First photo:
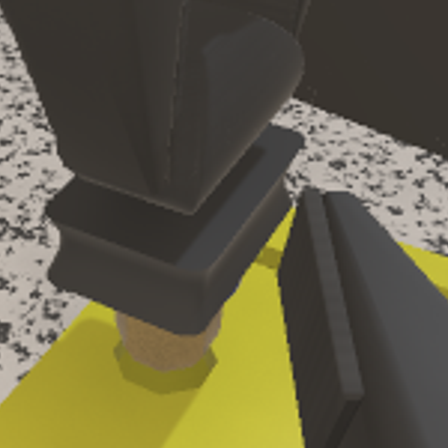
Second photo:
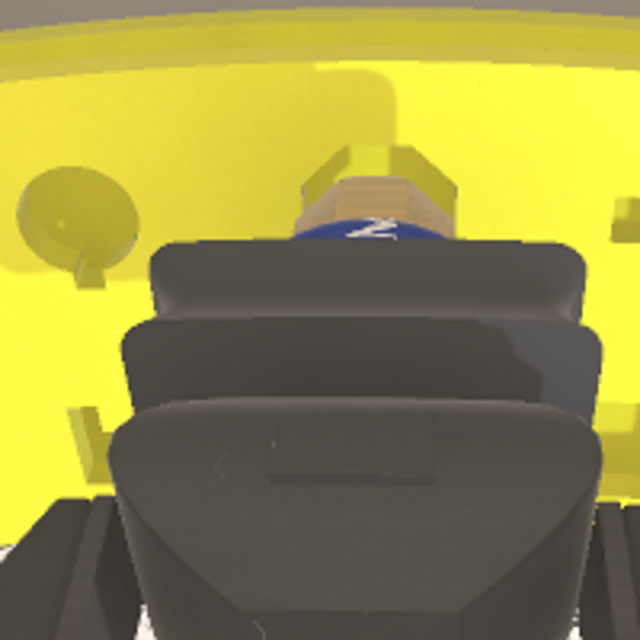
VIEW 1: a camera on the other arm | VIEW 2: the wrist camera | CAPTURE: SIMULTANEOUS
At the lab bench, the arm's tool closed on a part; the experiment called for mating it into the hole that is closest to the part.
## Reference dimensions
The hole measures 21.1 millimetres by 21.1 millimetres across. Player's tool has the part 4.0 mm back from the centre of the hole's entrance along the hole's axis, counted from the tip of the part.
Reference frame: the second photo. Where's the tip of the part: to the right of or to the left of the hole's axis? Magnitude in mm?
0.3 mm left
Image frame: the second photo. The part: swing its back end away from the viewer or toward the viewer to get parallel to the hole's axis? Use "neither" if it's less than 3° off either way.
neither
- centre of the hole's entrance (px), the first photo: (164, 355)
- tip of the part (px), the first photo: (165, 343)
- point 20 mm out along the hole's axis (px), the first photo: (171, 287)
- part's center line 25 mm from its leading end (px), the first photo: (173, 253)
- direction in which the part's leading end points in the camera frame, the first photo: [0.02, 0.74, 0.68]
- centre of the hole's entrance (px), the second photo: (379, 212)
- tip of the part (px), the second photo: (376, 226)
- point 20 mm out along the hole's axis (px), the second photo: (373, 292)
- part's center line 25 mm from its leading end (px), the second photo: (369, 333)
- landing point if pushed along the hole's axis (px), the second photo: (377, 211)
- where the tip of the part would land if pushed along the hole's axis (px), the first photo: (164, 356)
